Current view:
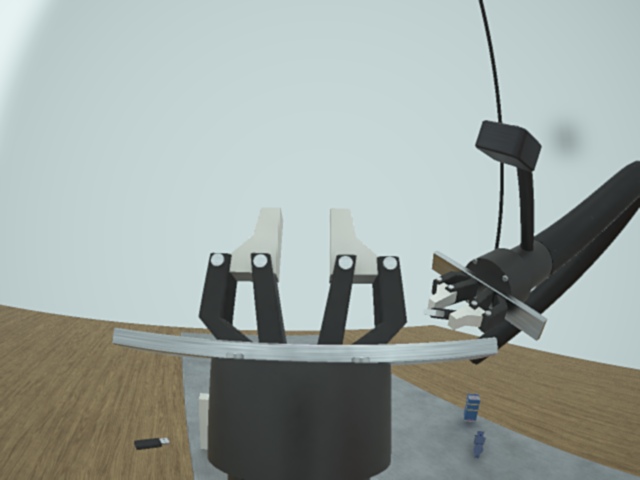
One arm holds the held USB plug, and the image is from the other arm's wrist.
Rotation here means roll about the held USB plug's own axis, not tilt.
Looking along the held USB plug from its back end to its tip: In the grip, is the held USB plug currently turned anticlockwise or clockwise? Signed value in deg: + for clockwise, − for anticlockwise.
26
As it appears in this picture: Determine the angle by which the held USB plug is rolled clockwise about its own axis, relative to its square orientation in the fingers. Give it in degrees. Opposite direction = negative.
-26
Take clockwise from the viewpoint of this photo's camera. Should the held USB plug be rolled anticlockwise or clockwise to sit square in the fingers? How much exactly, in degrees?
26 degrees clockwise
